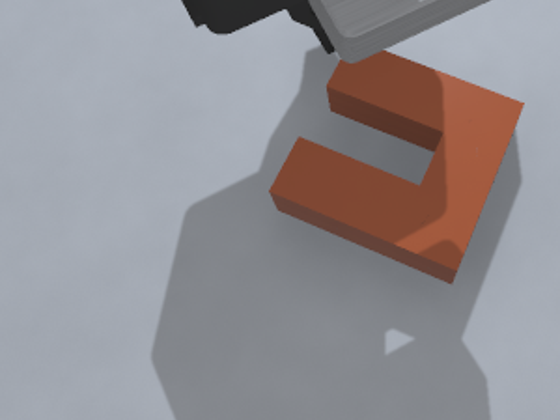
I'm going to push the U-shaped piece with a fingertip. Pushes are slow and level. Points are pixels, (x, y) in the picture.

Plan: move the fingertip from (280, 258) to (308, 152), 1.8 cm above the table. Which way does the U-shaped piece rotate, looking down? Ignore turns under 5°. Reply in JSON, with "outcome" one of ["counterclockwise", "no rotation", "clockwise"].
{"outcome": "clockwise"}
